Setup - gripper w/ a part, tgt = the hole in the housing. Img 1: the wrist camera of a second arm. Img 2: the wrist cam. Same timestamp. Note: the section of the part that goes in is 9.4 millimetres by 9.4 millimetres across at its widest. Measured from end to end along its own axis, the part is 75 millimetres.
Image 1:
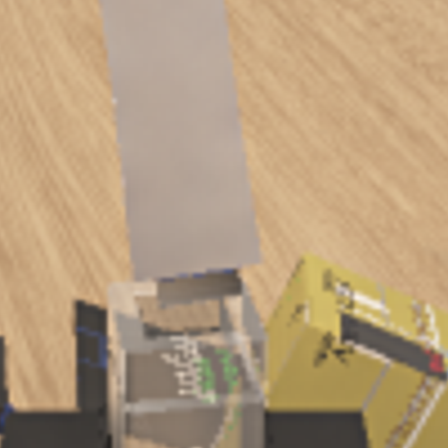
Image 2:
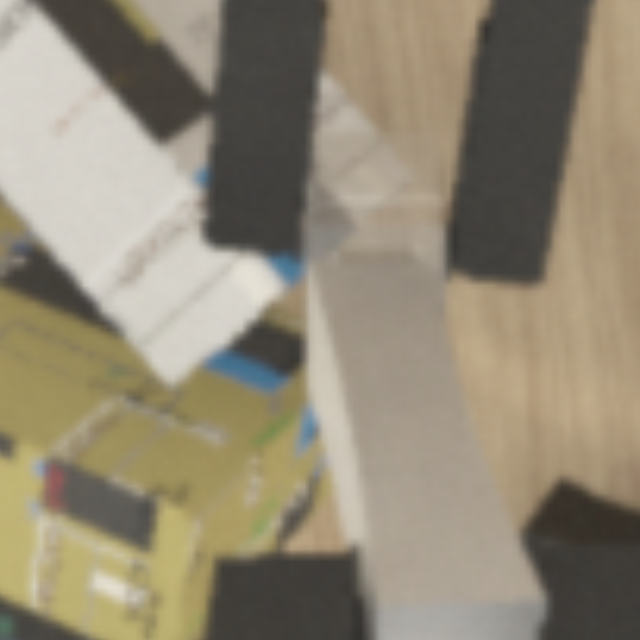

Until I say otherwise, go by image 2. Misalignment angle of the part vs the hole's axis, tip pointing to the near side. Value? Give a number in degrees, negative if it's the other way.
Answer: -1
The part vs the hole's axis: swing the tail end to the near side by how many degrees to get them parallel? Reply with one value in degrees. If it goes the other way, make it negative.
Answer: -1
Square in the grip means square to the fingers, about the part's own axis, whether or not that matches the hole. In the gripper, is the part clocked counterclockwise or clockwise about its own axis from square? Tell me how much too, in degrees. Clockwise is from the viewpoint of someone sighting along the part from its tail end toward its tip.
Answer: clockwise, 4°
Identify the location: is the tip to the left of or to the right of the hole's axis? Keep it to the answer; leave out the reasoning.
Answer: left
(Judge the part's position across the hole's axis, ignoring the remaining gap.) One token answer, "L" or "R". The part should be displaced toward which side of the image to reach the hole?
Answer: R
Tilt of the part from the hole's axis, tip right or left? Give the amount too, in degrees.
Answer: left, 7°
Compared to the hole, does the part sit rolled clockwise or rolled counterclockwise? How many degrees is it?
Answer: clockwise, 4°
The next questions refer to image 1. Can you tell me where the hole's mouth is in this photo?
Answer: (184, 310)
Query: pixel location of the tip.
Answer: (196, 282)
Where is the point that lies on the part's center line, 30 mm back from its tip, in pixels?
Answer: (164, 34)
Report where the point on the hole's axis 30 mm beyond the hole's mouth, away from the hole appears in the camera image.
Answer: (185, 62)
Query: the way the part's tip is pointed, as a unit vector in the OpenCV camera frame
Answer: [0.12, 0.86, 0.49]
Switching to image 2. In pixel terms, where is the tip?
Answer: (363, 302)
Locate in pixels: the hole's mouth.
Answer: (376, 289)
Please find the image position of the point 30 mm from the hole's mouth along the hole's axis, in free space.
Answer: (372, 413)
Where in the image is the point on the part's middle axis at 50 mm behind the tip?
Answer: (418, 523)
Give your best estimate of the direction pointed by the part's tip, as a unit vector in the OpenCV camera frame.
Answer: [-0.15, -0.48, 0.86]
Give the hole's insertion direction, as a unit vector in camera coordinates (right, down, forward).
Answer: [-0.03, -0.50, 0.87]
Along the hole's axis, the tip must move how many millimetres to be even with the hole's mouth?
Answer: 4 mm
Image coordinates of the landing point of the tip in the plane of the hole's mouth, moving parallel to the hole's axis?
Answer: (364, 289)
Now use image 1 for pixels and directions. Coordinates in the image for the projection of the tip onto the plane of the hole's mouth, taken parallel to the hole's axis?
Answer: (196, 310)
